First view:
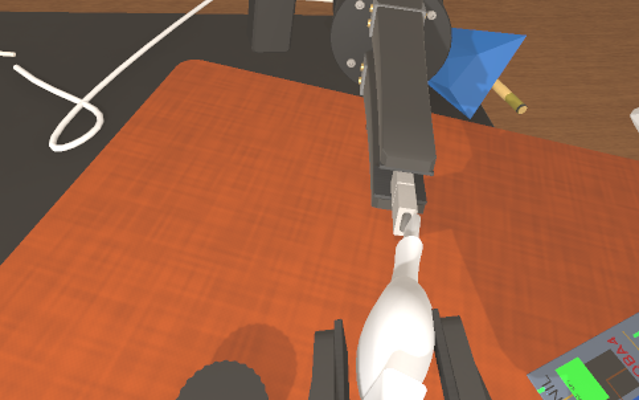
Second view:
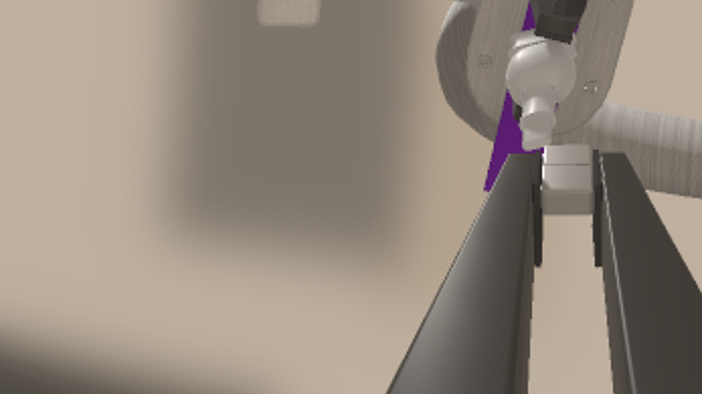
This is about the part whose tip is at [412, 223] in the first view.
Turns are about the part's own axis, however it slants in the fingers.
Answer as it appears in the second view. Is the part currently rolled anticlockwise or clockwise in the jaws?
Anticlockwise

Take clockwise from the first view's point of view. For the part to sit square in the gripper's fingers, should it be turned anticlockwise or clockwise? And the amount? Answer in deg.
30° anticlockwise

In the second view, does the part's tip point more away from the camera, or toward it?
Toward

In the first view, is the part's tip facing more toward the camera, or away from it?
Away
